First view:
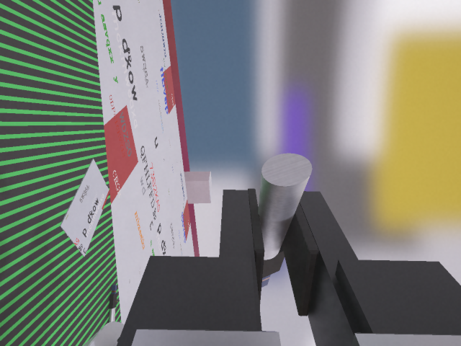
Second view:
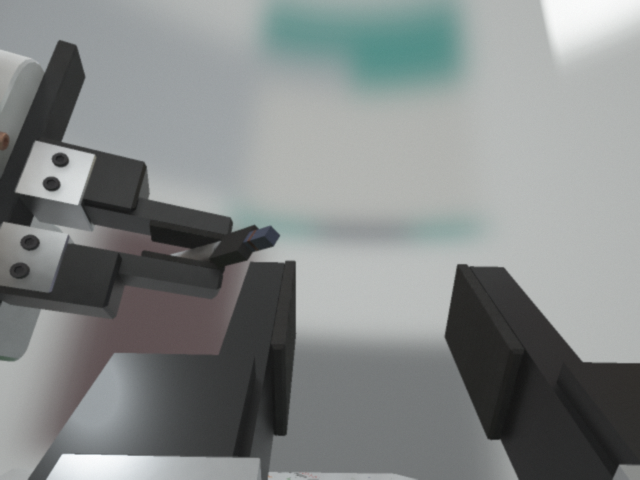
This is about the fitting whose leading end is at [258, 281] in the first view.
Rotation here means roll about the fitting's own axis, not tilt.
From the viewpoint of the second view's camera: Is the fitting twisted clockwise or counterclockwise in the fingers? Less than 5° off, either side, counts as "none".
clockwise
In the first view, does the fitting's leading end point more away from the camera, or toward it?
away
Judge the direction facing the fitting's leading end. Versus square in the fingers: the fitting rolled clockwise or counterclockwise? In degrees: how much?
24° clockwise
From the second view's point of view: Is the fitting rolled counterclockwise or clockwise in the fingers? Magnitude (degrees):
24° clockwise
